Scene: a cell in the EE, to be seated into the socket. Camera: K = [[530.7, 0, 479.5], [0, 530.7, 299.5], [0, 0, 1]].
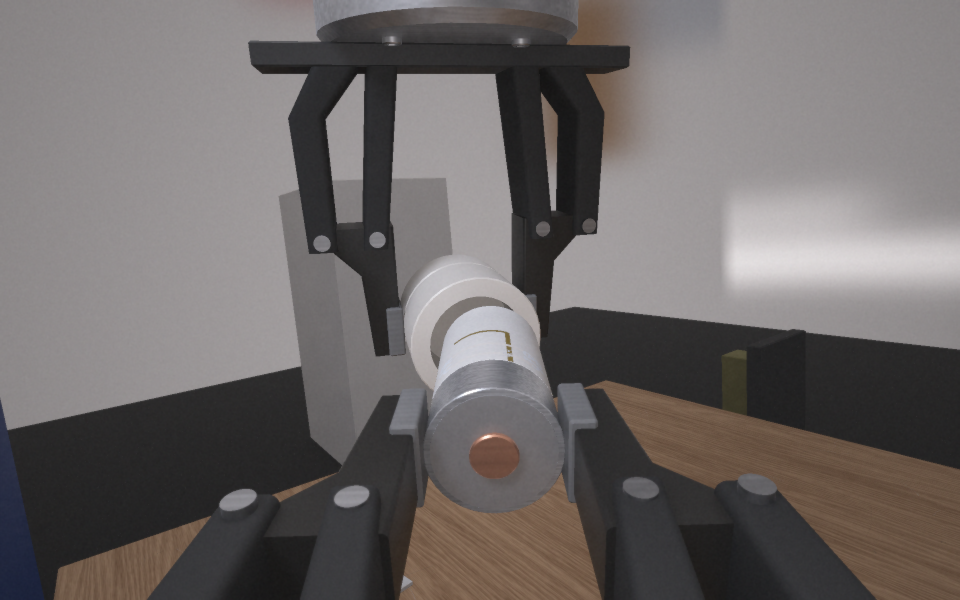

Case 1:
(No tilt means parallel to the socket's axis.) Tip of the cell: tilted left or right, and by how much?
Right by 14°

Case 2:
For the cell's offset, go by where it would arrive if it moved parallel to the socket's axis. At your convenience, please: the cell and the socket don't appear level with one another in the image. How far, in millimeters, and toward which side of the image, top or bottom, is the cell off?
Toward the bottom, 0.7 mm

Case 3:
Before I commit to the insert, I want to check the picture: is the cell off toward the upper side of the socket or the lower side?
It's off toward the lower side in the picture.

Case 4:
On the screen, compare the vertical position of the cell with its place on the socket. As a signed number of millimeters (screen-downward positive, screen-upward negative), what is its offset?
+0.7 mm

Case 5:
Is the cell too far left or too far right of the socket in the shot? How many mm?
Right, 2.2 mm

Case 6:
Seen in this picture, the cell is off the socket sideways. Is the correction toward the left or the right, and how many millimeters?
Toward the left, 2.2 mm
